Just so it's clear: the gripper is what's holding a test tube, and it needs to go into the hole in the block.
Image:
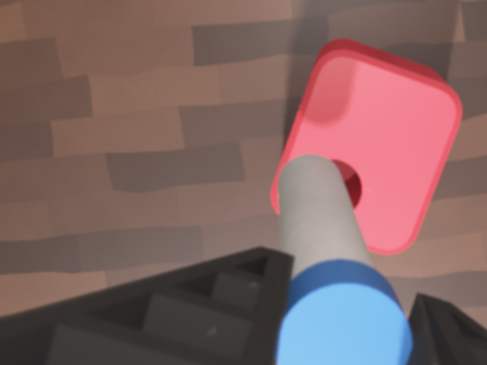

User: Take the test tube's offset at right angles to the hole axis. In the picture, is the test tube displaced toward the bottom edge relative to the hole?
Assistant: No
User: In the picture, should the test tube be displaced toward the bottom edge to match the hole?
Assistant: Yes
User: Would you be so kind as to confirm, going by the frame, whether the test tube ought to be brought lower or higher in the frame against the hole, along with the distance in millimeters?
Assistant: Lower, 7 mm
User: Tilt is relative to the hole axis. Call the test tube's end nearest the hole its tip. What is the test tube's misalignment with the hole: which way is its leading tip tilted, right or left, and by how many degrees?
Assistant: Left, 5 degrees
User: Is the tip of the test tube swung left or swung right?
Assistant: It's swung left.
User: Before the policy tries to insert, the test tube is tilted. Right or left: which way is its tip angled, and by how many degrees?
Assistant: Left, 5 degrees
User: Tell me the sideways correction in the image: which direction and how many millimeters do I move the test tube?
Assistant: Right, 5 mm
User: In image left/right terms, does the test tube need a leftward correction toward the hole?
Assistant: No
